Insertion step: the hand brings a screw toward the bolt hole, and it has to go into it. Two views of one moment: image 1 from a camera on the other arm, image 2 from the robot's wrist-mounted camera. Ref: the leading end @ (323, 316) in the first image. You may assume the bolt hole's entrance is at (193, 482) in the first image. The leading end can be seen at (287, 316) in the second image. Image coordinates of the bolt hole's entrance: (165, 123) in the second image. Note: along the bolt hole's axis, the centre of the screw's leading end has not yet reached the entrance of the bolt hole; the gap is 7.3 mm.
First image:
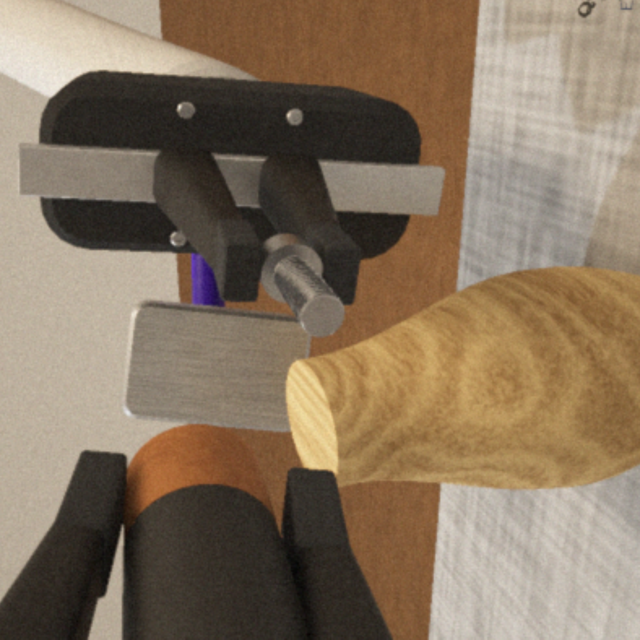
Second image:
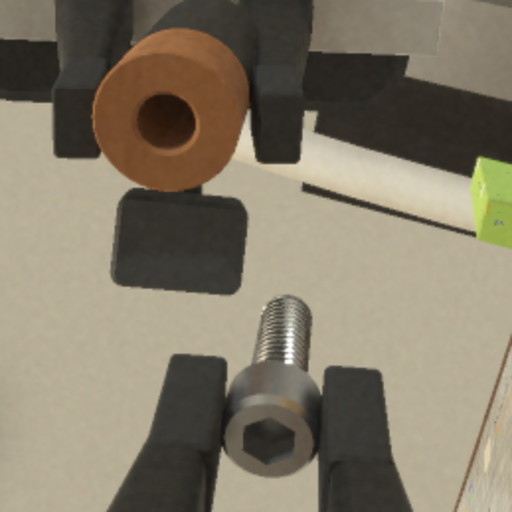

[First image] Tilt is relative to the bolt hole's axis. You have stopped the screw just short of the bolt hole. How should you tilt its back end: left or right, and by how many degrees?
Right, 1.5°

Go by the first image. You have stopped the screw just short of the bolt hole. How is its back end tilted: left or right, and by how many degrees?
Left, 1.5°

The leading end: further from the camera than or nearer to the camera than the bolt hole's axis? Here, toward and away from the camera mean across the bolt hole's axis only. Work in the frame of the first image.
Nearer

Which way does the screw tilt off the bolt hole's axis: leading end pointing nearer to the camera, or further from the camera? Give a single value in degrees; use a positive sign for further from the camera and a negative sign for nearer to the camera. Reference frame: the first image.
+0.5

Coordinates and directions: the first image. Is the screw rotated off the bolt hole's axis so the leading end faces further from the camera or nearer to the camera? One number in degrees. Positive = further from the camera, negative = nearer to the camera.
+0.5
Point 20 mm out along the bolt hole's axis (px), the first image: (184, 417)
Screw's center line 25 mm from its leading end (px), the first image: (287, 267)
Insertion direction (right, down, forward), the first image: [0.12, 0.32, -0.94]
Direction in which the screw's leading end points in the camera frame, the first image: [0.15, 0.32, -0.94]
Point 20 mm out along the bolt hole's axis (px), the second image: (136, 172)
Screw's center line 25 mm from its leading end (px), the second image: (271, 422)
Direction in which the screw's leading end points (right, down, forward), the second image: [0.09, -0.32, 0.94]
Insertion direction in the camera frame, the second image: [0.06, -0.32, 0.95]
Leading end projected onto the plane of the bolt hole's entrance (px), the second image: (289, 291)
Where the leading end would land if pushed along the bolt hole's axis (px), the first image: (335, 335)
